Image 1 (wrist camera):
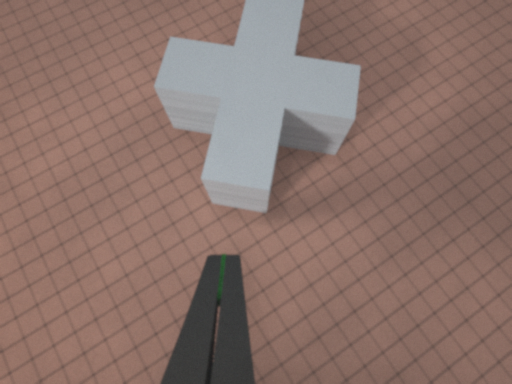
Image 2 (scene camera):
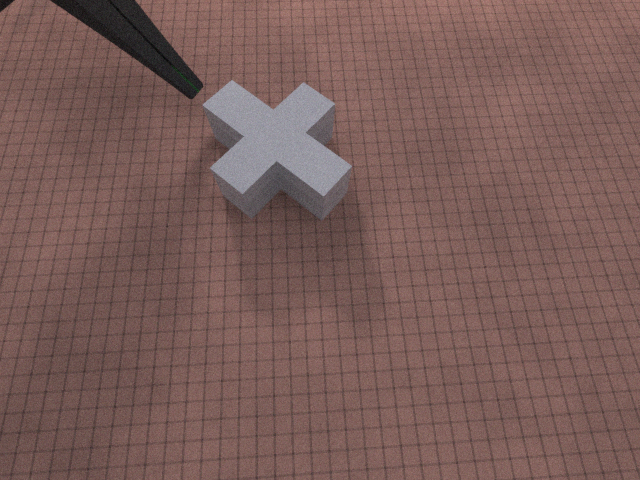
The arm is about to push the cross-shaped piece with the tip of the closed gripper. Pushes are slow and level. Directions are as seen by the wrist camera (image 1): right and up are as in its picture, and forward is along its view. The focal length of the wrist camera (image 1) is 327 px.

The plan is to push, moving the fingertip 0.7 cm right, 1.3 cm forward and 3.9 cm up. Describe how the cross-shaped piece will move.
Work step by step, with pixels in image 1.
The push goes from (224, 258) to (243, 163).
In image 1, it goes mostly up.
The center of mass is at (258, 99).
The push's line passes through the center of mass.
Pushing up, through the center of mass, slides it with almost no turn.
Answer: It slides along with almost no turn.
